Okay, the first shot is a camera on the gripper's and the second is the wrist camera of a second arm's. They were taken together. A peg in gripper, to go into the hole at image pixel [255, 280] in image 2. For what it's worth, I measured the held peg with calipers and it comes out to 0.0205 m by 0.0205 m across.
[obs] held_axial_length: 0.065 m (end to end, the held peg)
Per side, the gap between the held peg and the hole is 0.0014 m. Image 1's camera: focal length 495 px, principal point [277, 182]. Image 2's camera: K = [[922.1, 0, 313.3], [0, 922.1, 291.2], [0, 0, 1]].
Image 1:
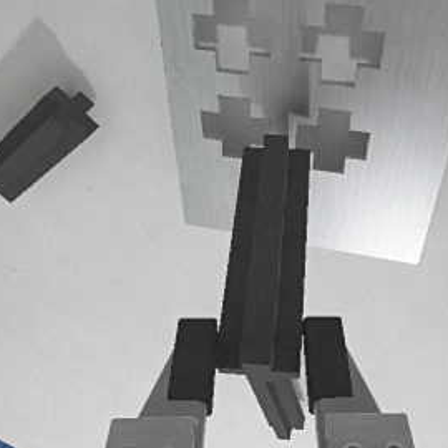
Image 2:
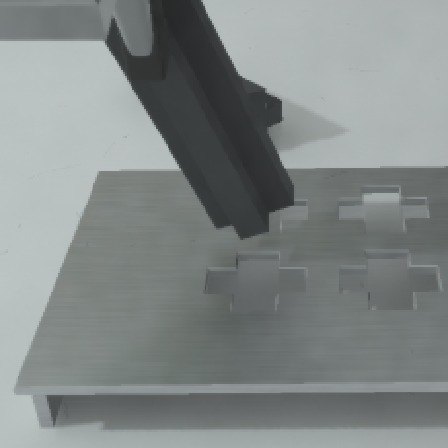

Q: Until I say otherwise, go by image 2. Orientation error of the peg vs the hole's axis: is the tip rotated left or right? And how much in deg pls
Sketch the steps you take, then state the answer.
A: Tip at [256, 209]
30 mm back along its center line: [203, 113]
If it were straight, that would be at [248, 96]
The difference has a component of 45.8 px left
At about 4.44 px/mm, that's 45.8 / 4.44 = 10.3 mm
Its tail end leans asin(10.3 / 30) = 20° that way, so its tip points right
Answer: 20° right
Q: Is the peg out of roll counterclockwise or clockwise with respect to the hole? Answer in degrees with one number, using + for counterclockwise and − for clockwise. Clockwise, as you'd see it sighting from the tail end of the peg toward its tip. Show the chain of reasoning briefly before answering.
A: Across its tip, its midline runs from [220, 220] to [293, 197]
Matched to the hole, that would run from [220, 220] to [293, 197]
So it's rolled about 0°
Answer: 0
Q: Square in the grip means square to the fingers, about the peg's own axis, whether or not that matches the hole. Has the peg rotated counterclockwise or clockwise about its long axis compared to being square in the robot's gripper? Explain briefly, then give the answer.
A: Across its tip, its midline runs from [220, 220] to [293, 197]
Square in the fingers, that would run from [220, 218] to [293, 199]
So it's rolled about 3° counterclockwise
Answer: counterclockwise
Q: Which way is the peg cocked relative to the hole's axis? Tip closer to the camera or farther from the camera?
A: farther
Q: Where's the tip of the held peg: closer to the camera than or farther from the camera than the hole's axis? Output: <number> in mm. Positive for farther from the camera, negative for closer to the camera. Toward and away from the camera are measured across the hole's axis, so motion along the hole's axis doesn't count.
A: 15.2
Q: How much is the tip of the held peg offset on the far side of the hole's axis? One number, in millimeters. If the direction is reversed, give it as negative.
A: 15.2
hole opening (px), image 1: [330, 142]
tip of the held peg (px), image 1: [277, 153]
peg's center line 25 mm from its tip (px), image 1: [271, 225]
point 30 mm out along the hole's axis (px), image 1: [316, 200]
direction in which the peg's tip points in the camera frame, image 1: [0.07, -0.84, 0.53]
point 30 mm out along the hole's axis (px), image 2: [247, 170]
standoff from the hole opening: 10.5 mm
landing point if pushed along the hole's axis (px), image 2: [258, 244]
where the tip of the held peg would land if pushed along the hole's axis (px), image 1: [284, 136]
